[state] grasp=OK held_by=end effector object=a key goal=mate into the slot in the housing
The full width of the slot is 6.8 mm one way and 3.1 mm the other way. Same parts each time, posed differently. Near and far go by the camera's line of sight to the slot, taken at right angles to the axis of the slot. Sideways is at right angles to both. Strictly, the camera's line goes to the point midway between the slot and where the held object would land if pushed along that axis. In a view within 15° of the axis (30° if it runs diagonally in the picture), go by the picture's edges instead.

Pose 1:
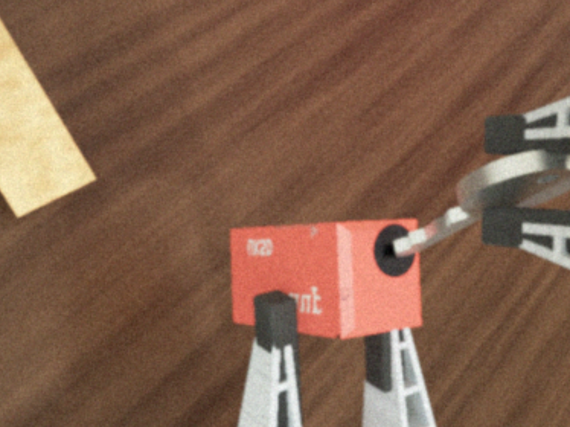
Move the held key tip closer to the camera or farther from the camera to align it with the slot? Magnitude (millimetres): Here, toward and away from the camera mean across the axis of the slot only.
1.3 mm farther
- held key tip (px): (398, 250)
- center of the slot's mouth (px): (395, 250)
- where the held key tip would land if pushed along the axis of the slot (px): (390, 250)

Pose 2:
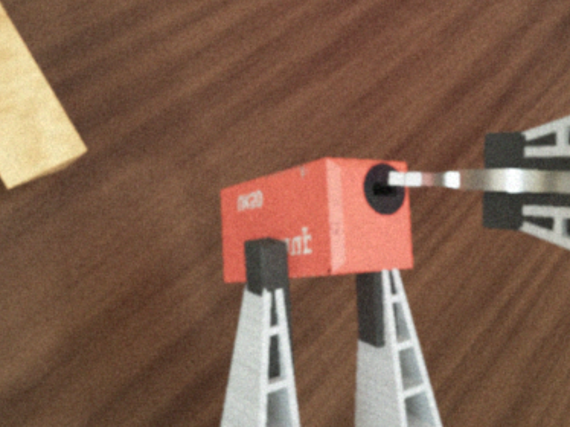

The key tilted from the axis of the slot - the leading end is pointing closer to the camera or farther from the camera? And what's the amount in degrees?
2° farther

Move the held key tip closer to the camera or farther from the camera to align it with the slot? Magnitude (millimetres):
0.4 mm closer
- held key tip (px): (392, 178)
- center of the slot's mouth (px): (384, 189)
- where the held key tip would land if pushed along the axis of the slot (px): (384, 180)

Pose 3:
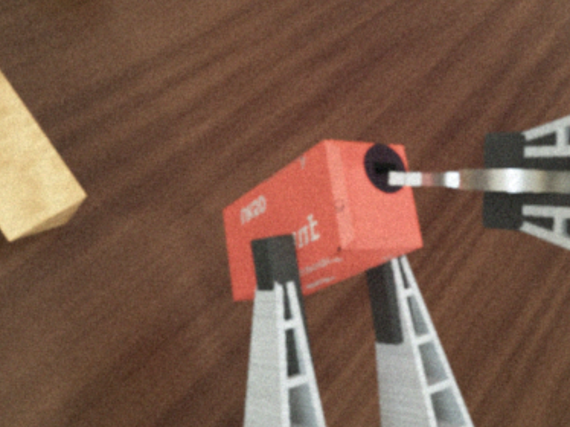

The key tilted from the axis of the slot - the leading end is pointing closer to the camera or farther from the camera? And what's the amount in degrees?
9° farther

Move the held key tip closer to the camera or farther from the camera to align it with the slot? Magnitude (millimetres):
2.0 mm farther
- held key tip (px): (392, 178)
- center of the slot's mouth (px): (385, 168)
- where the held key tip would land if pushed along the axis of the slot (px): (385, 182)

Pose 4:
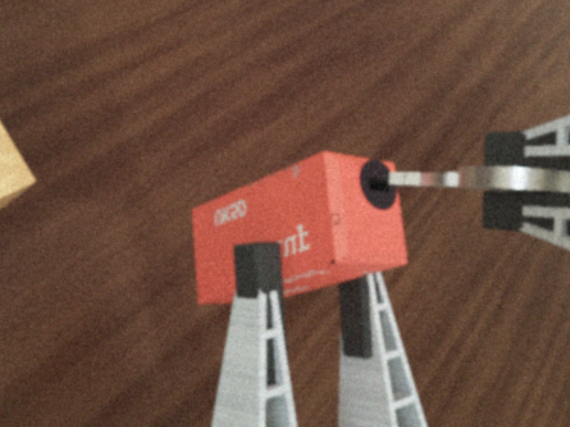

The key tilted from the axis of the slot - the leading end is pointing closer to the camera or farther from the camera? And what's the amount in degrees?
14° farther

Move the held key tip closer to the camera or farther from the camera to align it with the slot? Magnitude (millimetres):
1.4 mm farther
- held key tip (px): (392, 178)
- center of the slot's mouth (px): (378, 184)
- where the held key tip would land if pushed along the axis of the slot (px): (374, 185)

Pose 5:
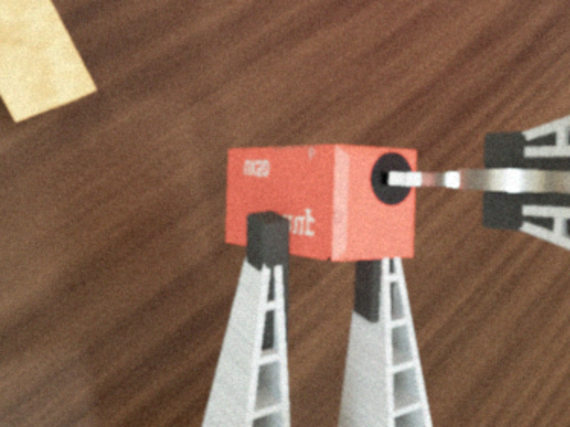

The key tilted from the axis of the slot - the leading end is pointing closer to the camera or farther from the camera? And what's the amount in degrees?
0°

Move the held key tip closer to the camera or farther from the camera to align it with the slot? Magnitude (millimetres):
0.0 mm
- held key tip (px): (392, 178)
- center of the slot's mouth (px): (392, 178)
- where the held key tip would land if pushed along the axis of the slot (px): (392, 178)

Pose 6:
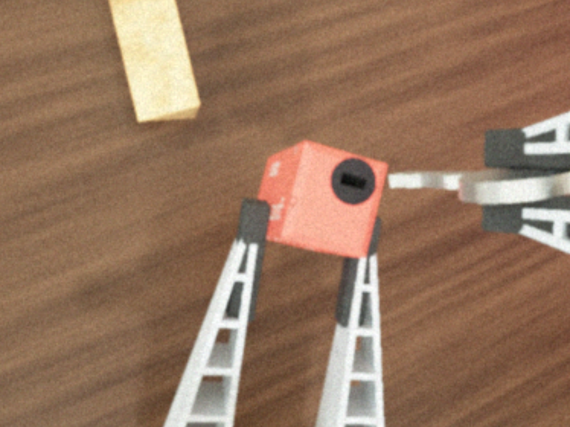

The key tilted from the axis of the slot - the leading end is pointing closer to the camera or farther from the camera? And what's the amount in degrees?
17° closer

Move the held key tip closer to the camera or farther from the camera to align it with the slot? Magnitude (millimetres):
2.3 mm closer
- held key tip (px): (392, 179)
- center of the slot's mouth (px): (353, 181)
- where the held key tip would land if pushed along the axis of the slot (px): (362, 184)

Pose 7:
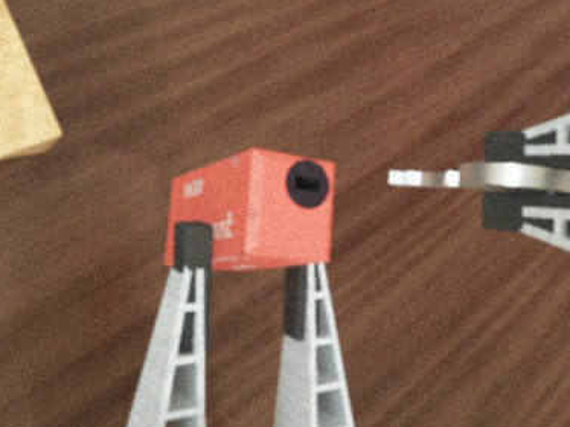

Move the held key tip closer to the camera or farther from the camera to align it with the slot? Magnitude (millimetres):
7.6 mm closer
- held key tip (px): (392, 178)
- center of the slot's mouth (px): (307, 184)
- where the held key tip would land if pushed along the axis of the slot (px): (337, 191)

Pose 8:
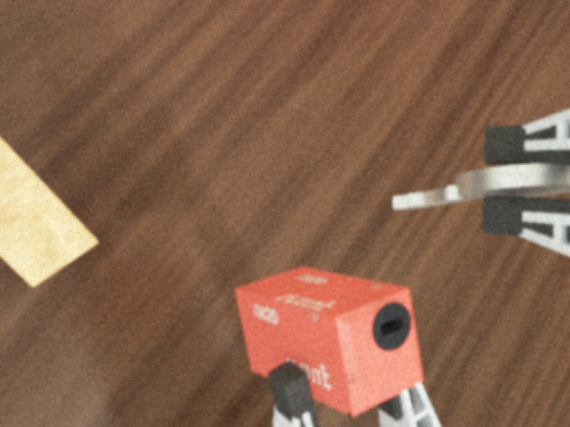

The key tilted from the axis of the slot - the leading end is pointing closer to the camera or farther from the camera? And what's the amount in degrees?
3° farther

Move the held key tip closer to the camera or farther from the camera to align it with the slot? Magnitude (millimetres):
13.8 mm farther
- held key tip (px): (396, 203)
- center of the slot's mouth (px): (392, 326)
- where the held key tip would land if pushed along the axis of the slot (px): (367, 202)
